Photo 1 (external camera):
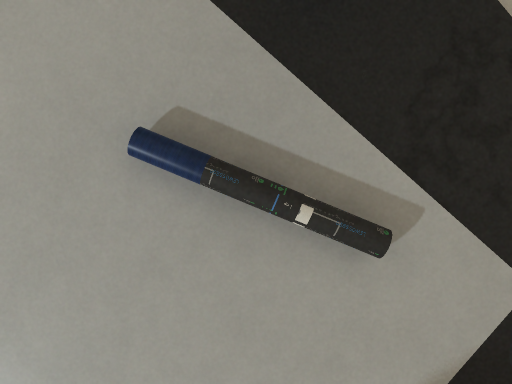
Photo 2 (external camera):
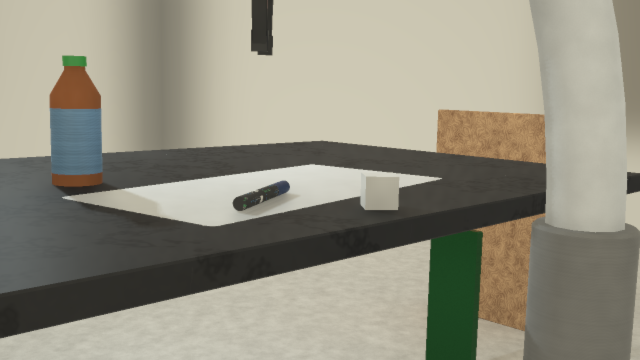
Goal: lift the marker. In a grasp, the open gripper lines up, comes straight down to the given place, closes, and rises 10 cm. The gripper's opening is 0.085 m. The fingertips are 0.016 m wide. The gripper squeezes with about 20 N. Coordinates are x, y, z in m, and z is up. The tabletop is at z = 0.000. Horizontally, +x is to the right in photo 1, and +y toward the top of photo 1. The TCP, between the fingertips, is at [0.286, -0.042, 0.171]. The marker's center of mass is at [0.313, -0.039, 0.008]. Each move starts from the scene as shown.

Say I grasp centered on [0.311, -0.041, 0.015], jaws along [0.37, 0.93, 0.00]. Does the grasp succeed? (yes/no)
no

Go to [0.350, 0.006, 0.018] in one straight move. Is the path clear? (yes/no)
yes

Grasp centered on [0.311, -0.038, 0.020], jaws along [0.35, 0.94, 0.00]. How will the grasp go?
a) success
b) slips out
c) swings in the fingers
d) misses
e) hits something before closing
d

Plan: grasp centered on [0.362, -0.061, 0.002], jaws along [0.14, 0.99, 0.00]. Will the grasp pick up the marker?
Yes.

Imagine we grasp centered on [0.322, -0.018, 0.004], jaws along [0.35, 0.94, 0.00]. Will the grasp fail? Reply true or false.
false

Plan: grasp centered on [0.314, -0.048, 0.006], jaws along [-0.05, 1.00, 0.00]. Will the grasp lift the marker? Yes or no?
Yes
